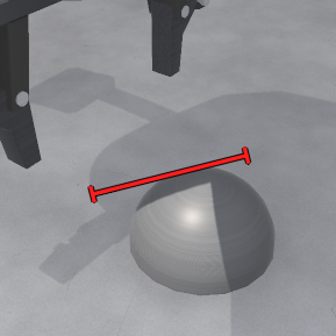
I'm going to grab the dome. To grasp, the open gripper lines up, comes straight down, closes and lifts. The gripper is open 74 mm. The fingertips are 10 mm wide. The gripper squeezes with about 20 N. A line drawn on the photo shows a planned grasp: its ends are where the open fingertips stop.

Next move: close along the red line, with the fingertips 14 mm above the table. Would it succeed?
No.
